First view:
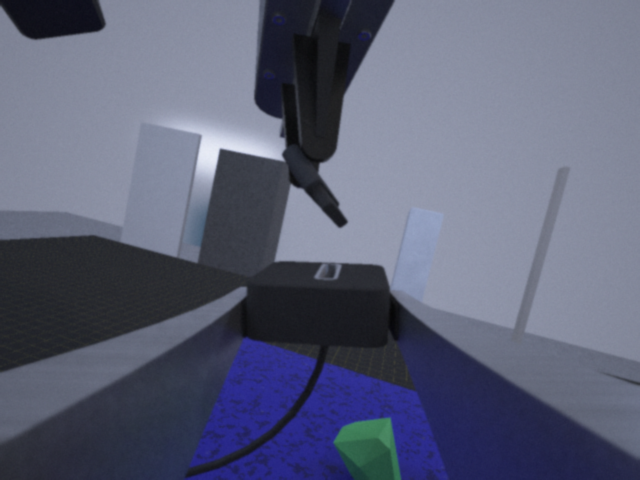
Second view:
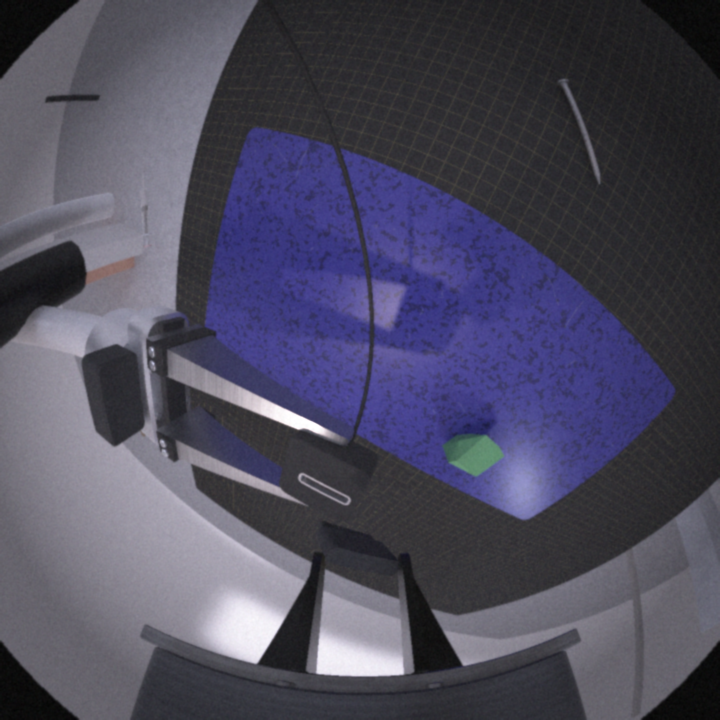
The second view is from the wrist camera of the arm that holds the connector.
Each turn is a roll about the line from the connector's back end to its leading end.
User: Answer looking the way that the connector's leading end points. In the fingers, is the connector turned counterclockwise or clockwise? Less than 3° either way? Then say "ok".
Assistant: Clockwise
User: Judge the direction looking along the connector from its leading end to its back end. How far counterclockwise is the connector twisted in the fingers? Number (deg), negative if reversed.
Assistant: 25
